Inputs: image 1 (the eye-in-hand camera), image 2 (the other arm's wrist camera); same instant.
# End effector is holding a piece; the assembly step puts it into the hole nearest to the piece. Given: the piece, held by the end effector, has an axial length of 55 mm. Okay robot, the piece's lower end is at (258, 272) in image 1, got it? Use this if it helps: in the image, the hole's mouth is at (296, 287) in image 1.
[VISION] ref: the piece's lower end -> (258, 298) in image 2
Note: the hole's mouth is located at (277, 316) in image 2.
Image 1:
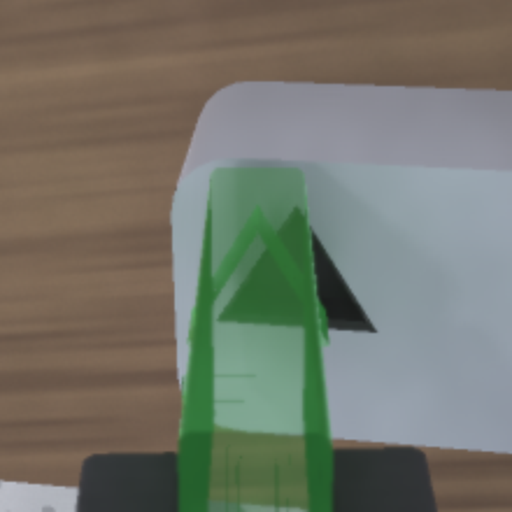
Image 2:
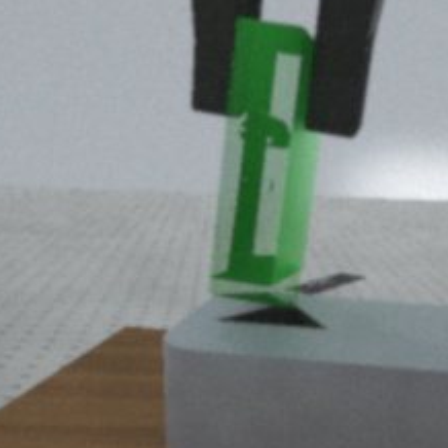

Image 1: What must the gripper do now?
Tilt the piece's tail end 4.5° to the left and 5.7° further from the camera, pivoting on its tip. Move the piece 5.8 mm to the right and 3.7 mm further from the camera. Then slide it straight in.
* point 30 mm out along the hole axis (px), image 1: (283, 453)
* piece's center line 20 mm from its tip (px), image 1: (257, 362)
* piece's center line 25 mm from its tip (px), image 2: (271, 185)
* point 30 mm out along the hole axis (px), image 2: (280, 176)
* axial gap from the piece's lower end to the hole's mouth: 2.6 mm
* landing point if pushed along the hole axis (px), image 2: (258, 309)
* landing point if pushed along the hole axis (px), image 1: (259, 261)
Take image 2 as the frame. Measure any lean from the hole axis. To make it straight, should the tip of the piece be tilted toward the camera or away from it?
The tip should be tilted 4.0° away from the camera.
